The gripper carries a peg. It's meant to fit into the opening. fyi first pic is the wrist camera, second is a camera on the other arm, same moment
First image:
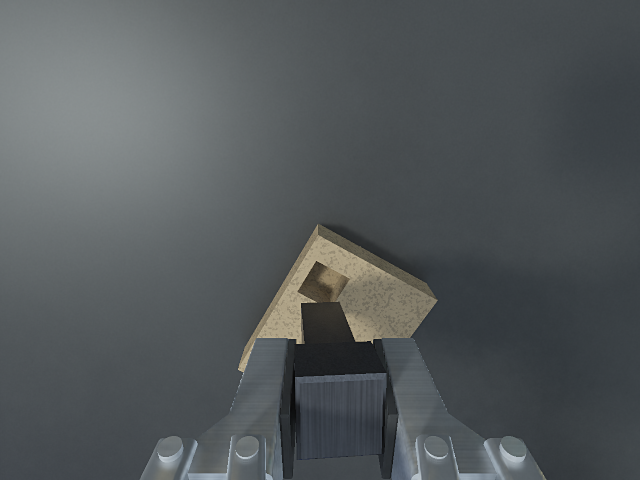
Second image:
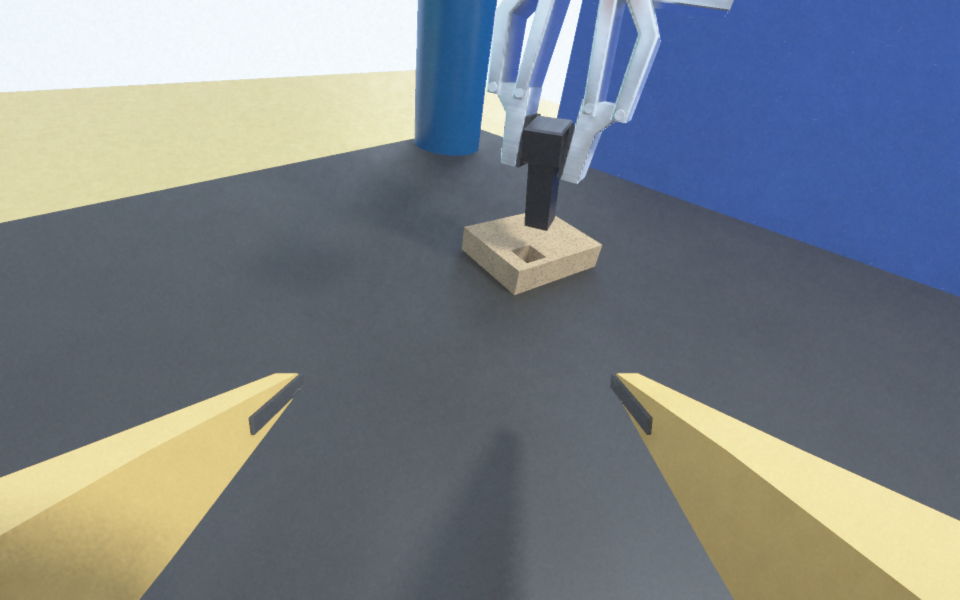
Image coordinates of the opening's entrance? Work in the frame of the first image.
[323, 285]
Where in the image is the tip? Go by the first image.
[320, 320]
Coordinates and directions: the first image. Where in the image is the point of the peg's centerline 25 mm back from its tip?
[326, 349]
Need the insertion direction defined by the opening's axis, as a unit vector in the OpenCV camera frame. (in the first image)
[0.00, -0.31, 0.95]
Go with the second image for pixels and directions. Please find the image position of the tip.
[539, 222]
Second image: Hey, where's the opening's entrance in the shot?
[528, 253]
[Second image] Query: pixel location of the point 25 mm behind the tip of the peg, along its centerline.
[542, 186]
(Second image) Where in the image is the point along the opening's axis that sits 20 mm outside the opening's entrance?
[534, 226]
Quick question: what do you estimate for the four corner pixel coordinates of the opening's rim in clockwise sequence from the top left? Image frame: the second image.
[510, 250], [529, 244], [546, 257], [526, 263]
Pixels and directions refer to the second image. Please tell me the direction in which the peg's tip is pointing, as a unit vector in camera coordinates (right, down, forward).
[0.02, 0.72, 0.69]
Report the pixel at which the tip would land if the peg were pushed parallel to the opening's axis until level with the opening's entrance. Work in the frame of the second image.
[533, 251]
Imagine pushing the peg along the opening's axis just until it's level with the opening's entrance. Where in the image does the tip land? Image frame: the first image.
[320, 296]
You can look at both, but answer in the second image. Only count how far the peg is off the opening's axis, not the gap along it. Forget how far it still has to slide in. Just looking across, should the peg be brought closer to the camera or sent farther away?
closer
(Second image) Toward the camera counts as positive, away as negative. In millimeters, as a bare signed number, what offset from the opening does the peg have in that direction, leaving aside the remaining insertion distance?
-4.8
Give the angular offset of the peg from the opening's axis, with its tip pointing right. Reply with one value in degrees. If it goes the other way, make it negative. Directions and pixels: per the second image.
6
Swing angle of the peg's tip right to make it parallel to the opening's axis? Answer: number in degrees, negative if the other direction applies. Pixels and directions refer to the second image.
-6
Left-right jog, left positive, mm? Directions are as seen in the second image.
2.6 mm
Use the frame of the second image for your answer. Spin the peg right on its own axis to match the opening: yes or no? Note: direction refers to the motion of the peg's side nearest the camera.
No
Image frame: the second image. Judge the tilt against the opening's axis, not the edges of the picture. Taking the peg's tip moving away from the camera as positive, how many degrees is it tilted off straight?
7°
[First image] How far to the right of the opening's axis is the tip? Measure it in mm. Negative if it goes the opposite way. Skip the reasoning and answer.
-1.6
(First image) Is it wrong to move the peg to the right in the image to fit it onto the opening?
No
